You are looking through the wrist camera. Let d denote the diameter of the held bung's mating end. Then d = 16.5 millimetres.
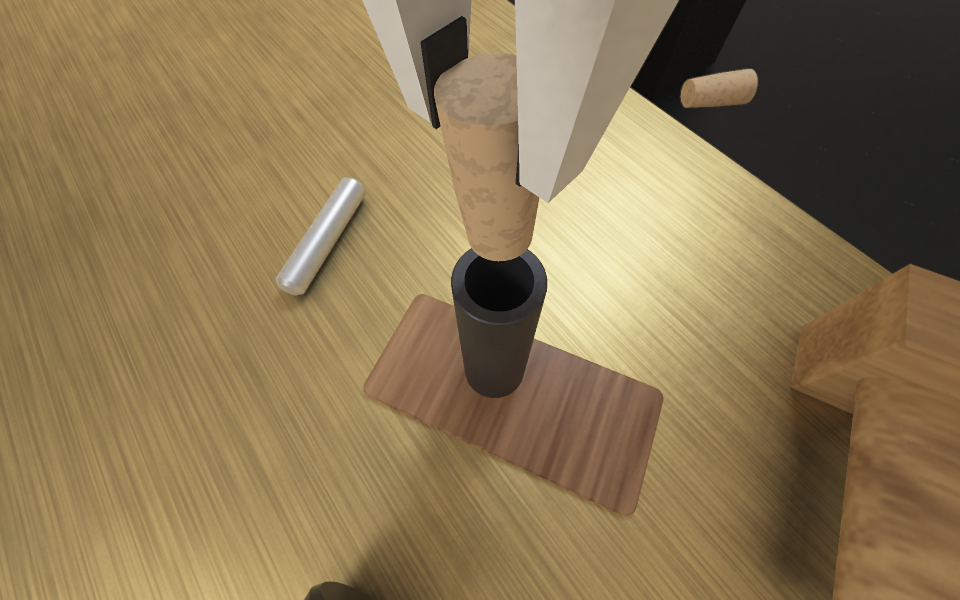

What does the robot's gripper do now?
Tilt the held bung's tail end 4 degrees right and 4 degrees closer to the camera, pivoting on its leading end. Move the held bung 3.2 mm closer to the camera. Then push it straight in.
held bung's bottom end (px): (500, 235)
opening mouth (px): (499, 279)
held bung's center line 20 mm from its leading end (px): (496, 161)
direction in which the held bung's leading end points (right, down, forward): [0.06, 0.51, 0.86]
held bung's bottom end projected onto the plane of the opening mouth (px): (498, 268)
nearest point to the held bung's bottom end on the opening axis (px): (501, 247)
